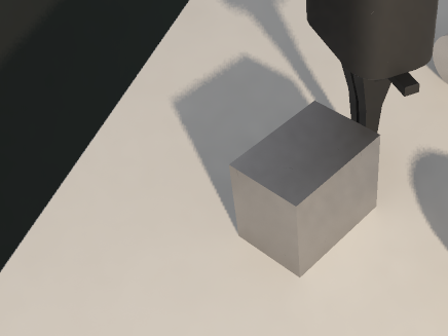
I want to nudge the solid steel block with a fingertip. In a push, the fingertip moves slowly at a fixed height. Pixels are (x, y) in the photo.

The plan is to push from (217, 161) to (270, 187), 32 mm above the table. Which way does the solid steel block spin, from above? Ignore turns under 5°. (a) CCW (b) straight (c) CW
a
